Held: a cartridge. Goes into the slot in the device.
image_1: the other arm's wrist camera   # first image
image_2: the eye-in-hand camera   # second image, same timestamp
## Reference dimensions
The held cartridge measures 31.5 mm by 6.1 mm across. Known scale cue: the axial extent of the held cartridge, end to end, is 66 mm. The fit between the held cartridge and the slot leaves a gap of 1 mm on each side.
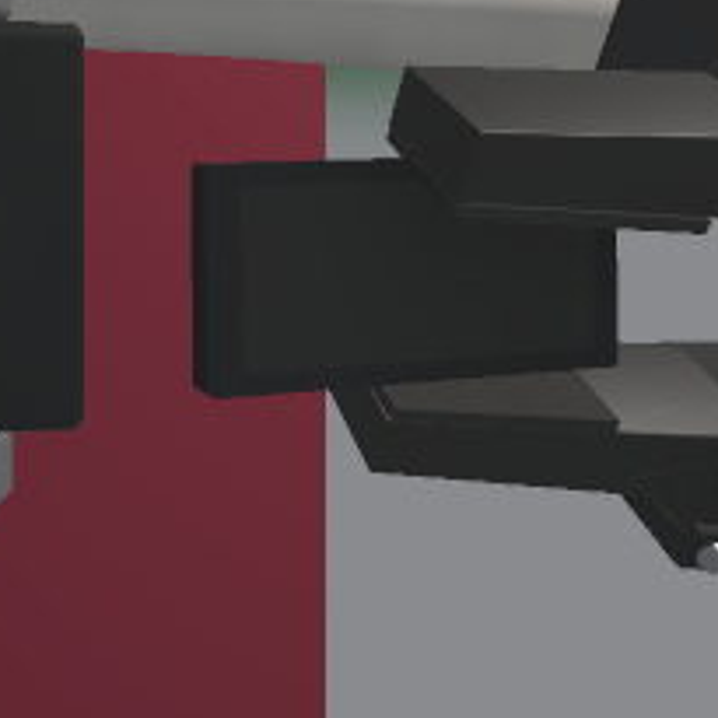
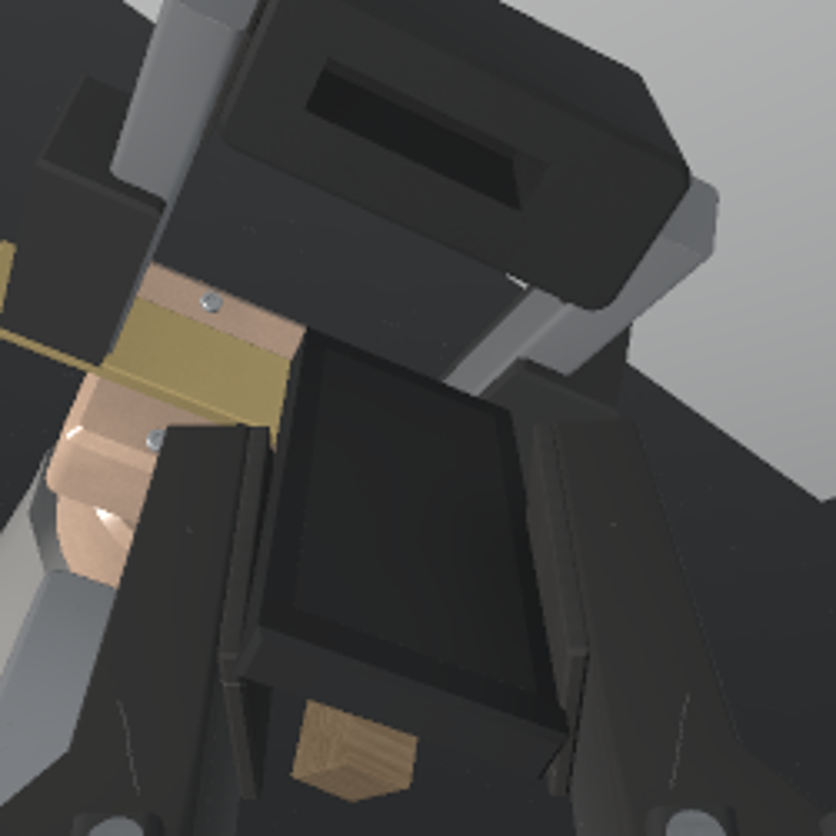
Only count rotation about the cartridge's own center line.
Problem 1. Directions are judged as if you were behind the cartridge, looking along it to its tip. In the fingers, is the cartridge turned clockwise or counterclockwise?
clockwise

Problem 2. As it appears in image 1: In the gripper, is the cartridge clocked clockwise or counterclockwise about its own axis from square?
counterclockwise

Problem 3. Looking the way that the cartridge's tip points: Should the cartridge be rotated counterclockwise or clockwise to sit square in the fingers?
counterclockwise
